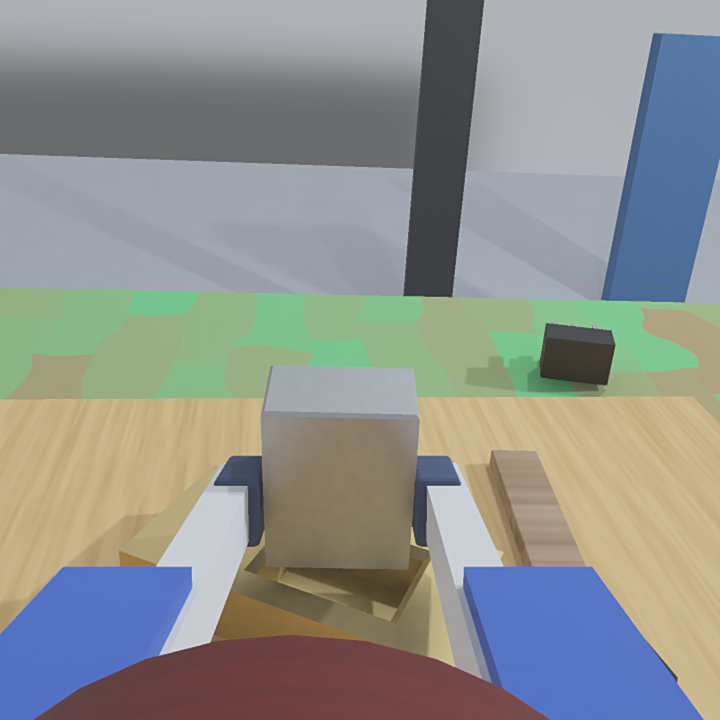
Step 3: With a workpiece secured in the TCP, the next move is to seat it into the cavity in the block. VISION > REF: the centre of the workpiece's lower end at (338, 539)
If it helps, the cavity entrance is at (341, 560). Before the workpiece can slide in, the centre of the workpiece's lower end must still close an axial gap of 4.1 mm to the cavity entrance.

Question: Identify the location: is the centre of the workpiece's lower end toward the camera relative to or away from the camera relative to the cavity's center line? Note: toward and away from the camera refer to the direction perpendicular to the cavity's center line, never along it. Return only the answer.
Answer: away
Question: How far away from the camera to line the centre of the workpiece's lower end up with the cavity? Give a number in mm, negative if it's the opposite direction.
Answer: -2.2
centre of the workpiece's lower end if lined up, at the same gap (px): (342, 546)
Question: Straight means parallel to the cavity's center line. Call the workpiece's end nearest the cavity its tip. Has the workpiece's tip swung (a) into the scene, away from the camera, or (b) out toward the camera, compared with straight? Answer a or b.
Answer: a
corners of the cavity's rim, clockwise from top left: (299, 515), (424, 554), (391, 614), (255, 567)
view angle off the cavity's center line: 50.1 deg
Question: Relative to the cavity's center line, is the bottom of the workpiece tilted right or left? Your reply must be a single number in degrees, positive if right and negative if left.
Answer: 1.2
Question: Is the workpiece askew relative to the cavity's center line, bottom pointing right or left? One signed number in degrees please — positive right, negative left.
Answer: 1.2
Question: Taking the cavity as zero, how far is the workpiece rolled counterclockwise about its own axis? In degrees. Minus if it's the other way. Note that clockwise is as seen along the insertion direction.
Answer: 23.5
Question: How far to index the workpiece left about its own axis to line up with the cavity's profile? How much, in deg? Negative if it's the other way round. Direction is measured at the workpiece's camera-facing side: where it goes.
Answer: 23.5
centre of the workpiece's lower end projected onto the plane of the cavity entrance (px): (337, 554)
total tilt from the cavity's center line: 3.0 deg
